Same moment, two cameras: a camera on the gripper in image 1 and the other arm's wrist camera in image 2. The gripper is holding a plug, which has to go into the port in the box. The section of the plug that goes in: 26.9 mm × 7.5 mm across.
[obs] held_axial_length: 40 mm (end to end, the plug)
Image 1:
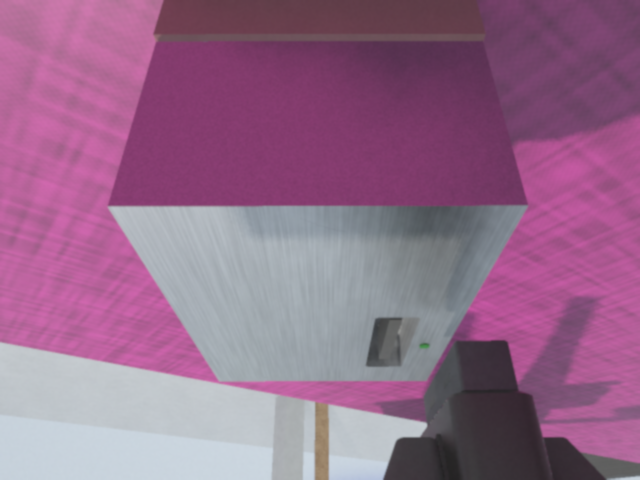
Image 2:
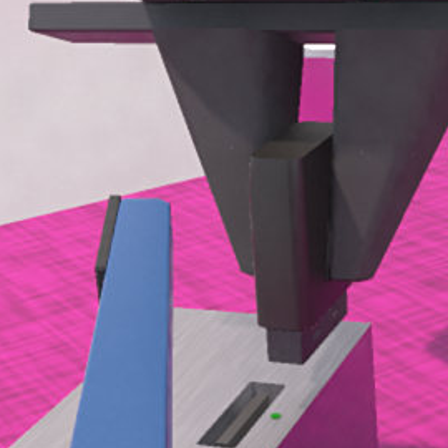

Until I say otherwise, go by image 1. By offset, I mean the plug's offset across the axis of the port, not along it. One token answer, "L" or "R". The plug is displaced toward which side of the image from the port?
R
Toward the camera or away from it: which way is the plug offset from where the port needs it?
Toward
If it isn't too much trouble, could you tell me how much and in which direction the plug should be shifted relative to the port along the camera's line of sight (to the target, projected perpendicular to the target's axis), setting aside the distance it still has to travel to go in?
13.6 mm away from the camera
